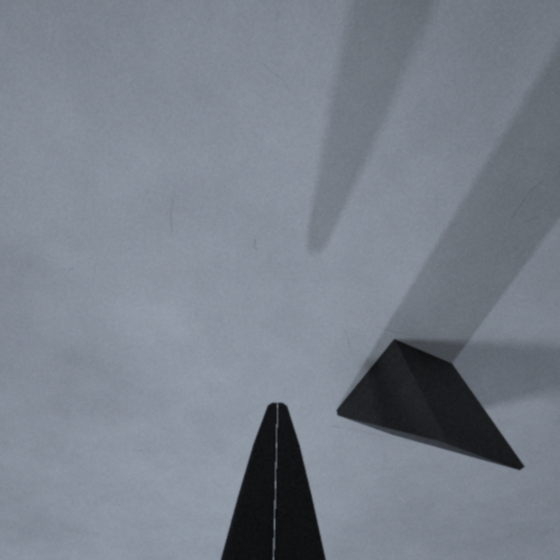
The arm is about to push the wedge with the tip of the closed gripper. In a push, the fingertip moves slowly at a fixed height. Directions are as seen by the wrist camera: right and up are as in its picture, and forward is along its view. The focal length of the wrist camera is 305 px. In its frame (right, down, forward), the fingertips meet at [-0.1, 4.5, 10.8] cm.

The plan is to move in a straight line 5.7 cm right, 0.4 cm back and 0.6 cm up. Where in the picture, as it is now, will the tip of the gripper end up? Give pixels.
[444, 393]

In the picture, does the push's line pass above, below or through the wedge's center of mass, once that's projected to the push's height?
Above it

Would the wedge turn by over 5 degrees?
Yes
